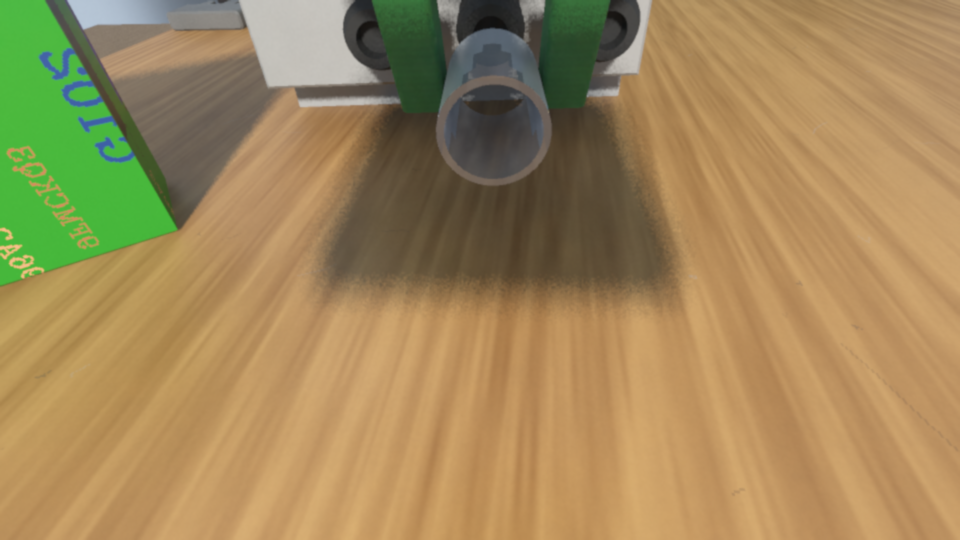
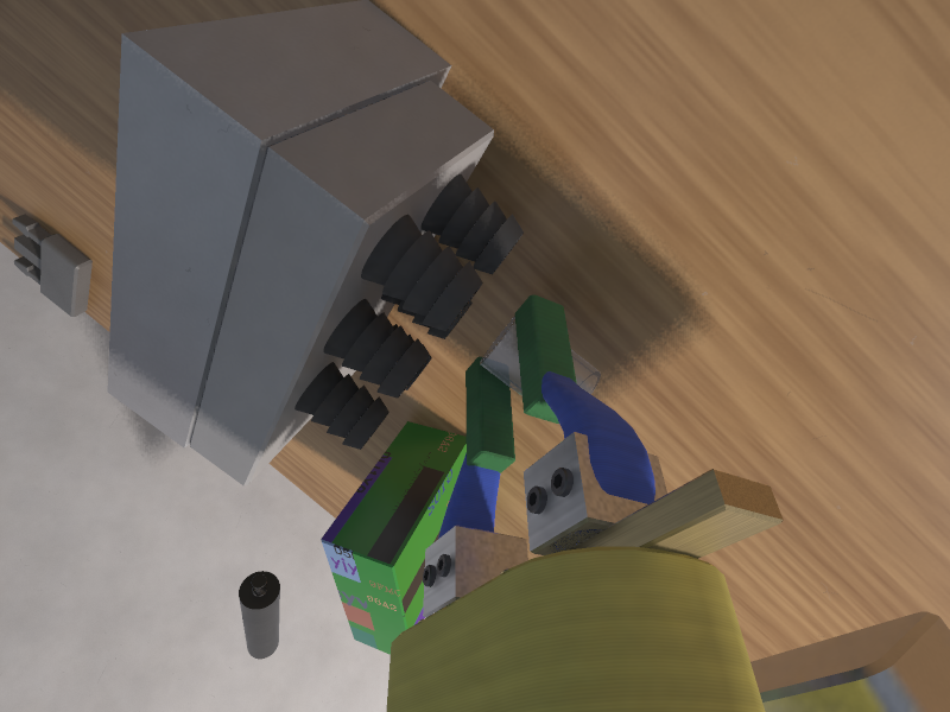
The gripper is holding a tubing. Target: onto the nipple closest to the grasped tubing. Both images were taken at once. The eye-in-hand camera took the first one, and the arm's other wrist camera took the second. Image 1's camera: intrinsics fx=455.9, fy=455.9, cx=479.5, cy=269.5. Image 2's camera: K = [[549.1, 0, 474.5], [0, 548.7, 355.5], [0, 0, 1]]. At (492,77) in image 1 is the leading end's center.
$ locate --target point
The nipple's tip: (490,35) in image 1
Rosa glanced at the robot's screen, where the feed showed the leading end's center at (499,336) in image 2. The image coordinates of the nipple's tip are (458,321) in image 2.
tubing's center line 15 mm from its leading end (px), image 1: (493,104)
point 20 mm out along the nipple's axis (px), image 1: (492,63)
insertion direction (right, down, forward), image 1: [0.01, -0.66, 0.76]
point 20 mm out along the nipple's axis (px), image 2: (516,365)
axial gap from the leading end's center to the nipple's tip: 12 mm
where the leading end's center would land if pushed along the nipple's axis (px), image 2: (466,311)
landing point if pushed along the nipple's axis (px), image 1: (491,60)
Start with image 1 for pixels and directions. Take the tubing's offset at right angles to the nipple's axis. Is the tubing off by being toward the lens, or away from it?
Away from the lens, 5 mm.
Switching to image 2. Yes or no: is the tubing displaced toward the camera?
No
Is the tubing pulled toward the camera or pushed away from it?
pushed
